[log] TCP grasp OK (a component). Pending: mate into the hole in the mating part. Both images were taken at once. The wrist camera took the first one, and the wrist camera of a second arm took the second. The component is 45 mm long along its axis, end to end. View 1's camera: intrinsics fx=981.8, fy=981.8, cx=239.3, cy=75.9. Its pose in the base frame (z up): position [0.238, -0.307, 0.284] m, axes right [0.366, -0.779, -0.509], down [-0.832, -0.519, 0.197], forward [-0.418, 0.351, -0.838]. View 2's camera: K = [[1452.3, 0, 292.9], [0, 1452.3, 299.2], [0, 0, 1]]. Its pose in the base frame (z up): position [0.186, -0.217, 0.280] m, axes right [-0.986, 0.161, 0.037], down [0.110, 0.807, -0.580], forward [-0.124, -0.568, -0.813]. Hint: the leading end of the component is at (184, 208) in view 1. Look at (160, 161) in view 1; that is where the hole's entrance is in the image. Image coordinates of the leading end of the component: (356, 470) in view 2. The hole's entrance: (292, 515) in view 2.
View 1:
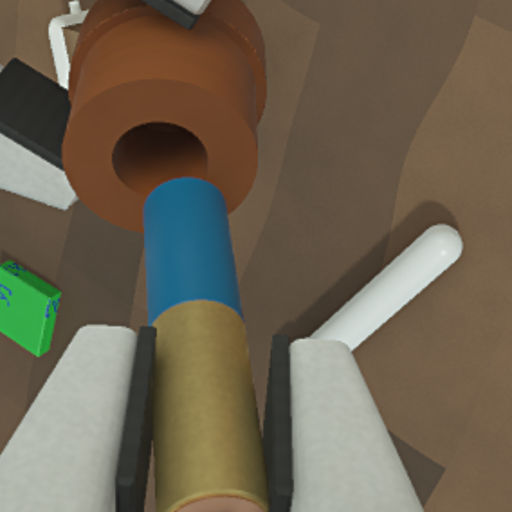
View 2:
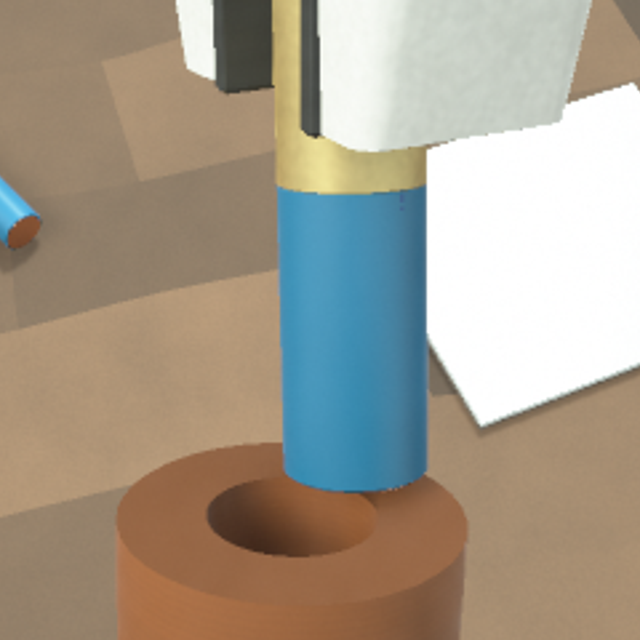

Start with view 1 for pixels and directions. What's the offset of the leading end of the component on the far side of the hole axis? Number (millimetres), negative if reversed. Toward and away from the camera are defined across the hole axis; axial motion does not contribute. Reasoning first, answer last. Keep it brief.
View 1: tip at (184, 208), hole at (160, 161)
View 2: tip at (356, 470), hole at (292, 515)
Let g be the gap along the axis, d the offset away from view 1's camera, and s the offset to the right in view 1
s ≈ 3.6 mm
In view 1 it looks 5.6 mm out along the axis: 0.61 g + 0.79 d - 0.02 s = 5.6
In view 2 it looks 3.3 mm out along the axis: 0.89 g + 0.19 d + 0.41 s = 3.3
Solving: g = 0.6 mm, d = 6.7 mm
=> 6.7
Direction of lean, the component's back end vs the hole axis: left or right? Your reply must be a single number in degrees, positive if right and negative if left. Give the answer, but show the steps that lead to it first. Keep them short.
Tip at (184, 208)
30 mm back along its center line: (203, 401)
If it were straight, that would be at (171, 402)
The difference has a component of 31.9 px right
At about 9.94 px/mm, that's 31.9 / 9.94 = 3.2 mm
Its back end leans asin(3.2 / 30) = 6° that way, so its tip points left
=> 6
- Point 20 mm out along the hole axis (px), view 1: (147, 276)
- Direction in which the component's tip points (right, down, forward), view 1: [-0.11, -0.54, 0.84]
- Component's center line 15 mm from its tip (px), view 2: (353, 268)
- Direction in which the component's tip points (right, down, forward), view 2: [0.02, 0.97, 0.23]
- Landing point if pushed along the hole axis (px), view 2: (355, 478)
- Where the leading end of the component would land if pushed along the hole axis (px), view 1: (185, 205)
